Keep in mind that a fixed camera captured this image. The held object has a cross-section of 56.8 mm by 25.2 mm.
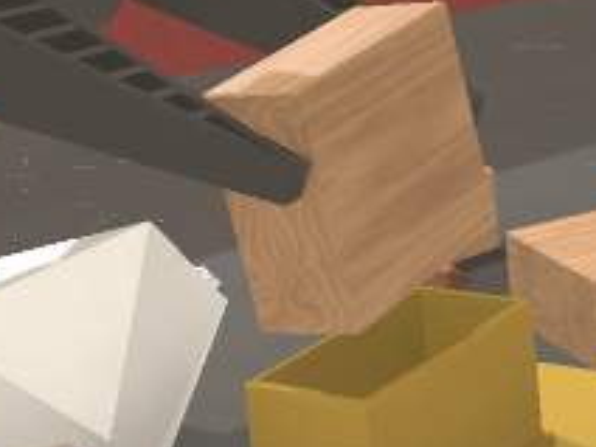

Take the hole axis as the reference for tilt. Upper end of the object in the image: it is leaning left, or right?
left

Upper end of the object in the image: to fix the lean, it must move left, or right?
right

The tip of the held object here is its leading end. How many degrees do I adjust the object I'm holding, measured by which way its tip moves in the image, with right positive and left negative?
-8.0°

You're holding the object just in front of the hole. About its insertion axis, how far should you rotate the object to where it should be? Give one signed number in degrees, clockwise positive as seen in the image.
+2.1°

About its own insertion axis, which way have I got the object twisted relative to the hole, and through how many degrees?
Counterclockwise, through 2.1 degrees.

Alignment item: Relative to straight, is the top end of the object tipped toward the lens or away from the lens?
The top end is tipped 1.7° toward the lens.

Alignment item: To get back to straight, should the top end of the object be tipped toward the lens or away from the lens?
The top end should be tipped 1.7° away from the lens.

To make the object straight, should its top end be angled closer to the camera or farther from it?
It should be angled farther from the camera.
